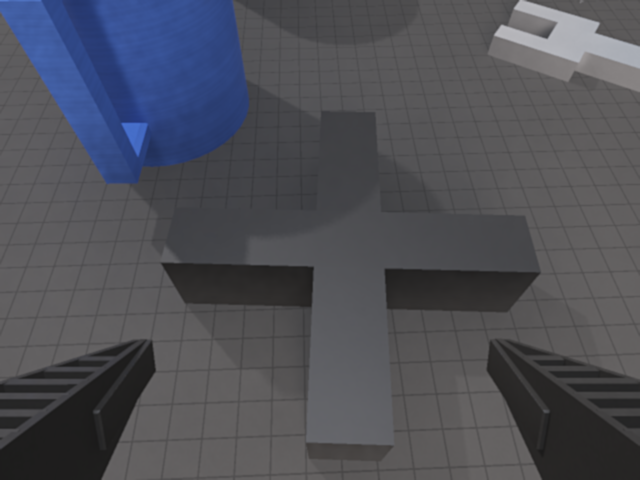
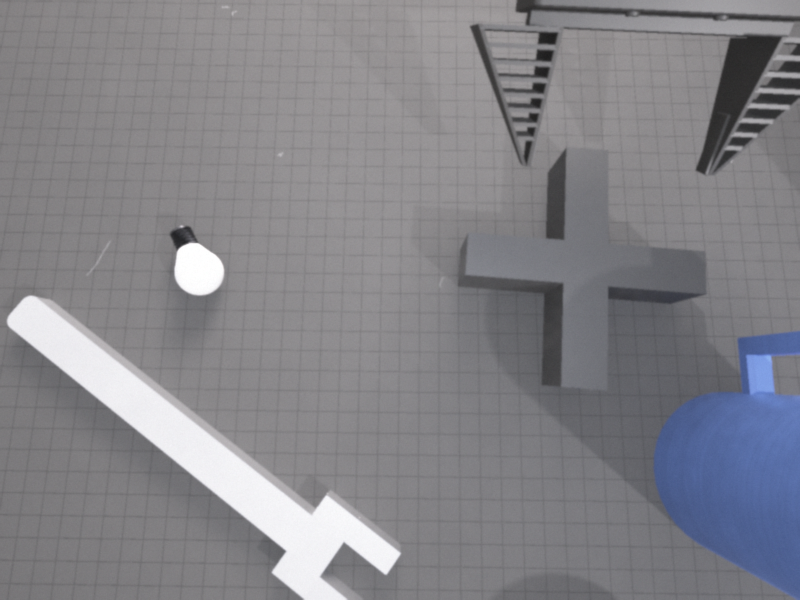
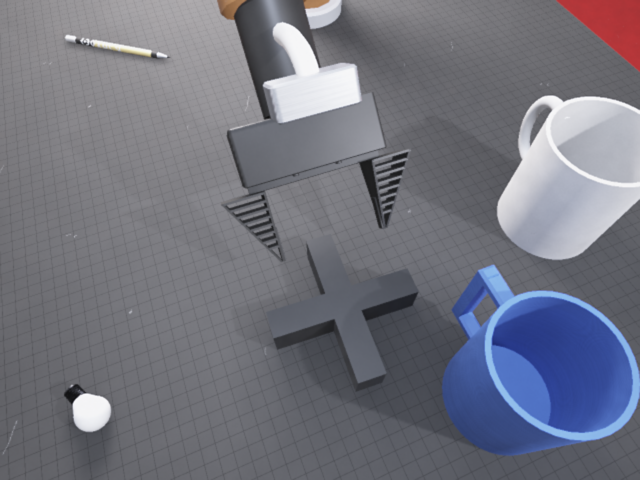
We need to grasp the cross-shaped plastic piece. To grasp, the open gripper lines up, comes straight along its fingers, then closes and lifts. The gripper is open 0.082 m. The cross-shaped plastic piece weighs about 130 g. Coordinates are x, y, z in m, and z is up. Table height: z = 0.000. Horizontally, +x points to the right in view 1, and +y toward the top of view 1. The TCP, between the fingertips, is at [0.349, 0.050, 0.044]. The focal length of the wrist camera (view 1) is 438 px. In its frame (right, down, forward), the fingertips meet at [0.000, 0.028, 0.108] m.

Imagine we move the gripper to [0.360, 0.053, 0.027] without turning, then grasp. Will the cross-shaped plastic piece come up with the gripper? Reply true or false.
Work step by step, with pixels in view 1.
Open fingertips: [217, 363] and [506, 362]
Their height above the table: 0.027 m
Way in: clear.
The fingers overlap it by 0.010 m from their tips.
Width at the pads: 0.021 m
Once gripped, the pads press on it head-on.
Weight: about 130 g
Center of mass: [346, 261]
The pads can hold that.
Answer: true

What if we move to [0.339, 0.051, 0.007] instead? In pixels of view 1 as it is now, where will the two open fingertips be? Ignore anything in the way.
[160, 389] and [418, 389]
